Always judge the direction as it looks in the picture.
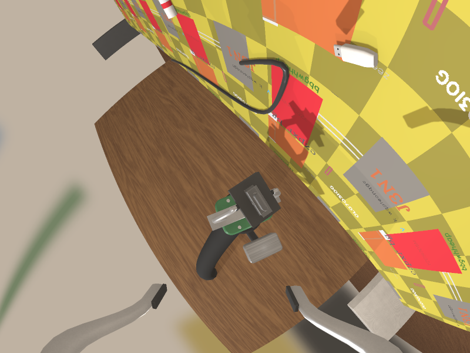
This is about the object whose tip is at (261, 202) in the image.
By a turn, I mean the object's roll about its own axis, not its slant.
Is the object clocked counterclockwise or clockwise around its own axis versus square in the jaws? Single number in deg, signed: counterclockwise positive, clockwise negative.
12

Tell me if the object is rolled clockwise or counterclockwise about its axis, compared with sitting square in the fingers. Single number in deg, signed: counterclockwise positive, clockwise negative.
12

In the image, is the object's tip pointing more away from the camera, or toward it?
Toward
